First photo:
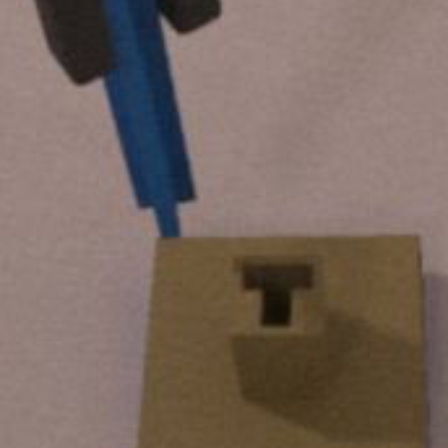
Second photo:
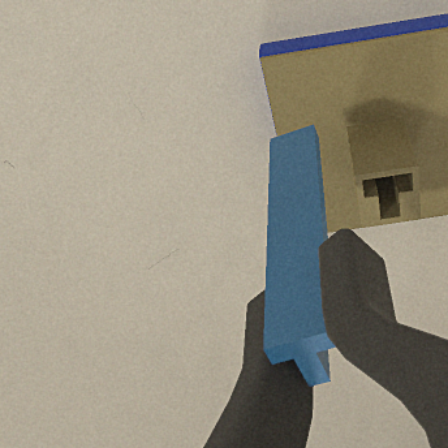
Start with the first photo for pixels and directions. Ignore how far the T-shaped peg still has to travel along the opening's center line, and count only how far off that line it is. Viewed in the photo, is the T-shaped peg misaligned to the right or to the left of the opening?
Left

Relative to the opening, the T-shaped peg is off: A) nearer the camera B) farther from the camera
B

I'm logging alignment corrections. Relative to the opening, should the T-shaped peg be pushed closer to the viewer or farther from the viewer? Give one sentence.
It should be pushed closer to the viewer.

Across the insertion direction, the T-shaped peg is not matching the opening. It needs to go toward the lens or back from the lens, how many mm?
Toward the lens, 21.1 mm.

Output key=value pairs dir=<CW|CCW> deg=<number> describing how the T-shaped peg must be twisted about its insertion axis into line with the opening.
dir=CW deg=10

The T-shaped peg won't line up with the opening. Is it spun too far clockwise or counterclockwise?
It's spun 10° too far counterclockwise.
